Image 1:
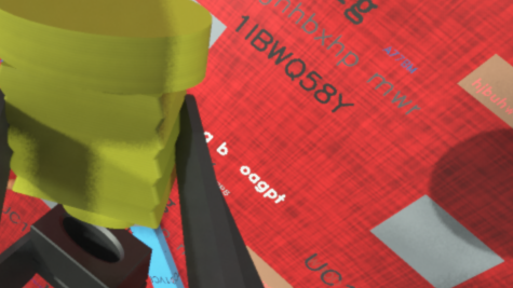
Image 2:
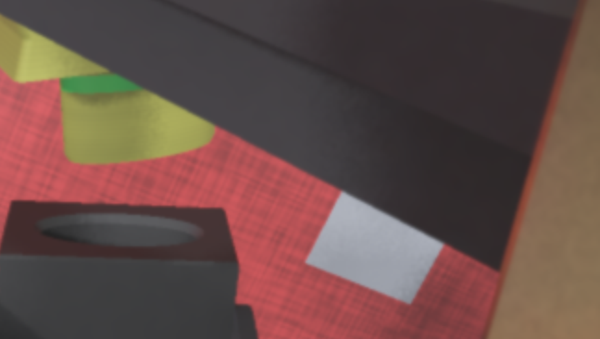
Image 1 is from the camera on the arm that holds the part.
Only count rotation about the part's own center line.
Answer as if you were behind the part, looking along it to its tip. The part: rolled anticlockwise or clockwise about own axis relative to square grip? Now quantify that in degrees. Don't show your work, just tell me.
19.7° clockwise
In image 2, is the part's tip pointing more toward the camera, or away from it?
Away
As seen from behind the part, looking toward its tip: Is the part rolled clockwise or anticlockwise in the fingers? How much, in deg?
19.7° clockwise
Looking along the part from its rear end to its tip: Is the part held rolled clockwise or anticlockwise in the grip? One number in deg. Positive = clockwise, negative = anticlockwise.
19.7
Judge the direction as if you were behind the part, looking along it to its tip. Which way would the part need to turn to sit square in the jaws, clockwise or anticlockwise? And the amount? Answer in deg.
19.7° anticlockwise
